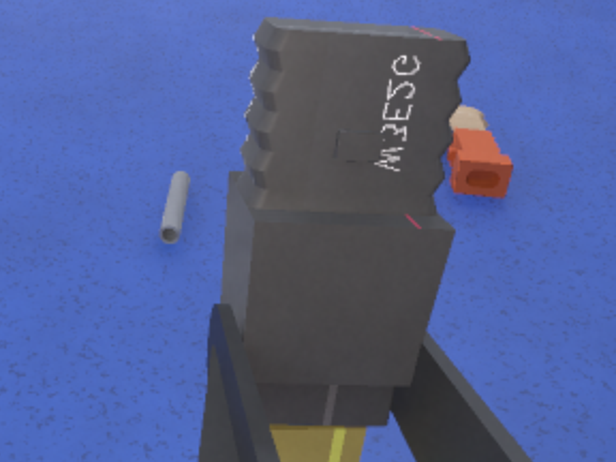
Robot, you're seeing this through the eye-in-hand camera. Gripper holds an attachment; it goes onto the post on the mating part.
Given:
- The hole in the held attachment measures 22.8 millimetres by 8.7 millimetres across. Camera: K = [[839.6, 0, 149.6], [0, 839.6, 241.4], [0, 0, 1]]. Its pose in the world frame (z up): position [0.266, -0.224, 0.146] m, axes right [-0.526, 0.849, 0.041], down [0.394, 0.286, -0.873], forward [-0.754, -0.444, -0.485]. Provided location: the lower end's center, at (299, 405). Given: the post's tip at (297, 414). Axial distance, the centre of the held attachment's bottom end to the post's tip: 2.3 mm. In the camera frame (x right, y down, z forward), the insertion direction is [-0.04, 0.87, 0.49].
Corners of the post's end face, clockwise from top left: (230, 401), (354, 399), (366, 428), (237, 430)
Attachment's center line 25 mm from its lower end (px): (322, 266)
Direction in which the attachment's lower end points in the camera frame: [-0.07, 0.92, 0.38]
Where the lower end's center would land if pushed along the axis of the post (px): (298, 415)
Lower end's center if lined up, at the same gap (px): (299, 403)

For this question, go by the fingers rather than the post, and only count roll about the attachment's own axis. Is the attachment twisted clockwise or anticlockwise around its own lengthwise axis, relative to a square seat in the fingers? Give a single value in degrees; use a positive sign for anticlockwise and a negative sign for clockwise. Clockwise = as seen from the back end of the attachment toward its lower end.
2

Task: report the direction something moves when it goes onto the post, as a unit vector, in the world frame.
[0.00, 0.00, -1.00]

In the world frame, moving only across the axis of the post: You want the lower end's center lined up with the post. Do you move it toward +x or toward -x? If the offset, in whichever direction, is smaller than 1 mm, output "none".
none

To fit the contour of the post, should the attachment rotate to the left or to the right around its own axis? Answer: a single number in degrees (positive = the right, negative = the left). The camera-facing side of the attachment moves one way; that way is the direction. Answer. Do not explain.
0

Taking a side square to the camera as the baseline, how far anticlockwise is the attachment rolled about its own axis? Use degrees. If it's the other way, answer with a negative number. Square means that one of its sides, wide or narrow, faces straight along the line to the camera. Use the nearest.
19

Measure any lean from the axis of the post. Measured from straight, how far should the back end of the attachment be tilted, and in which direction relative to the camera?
7°, toward the camera
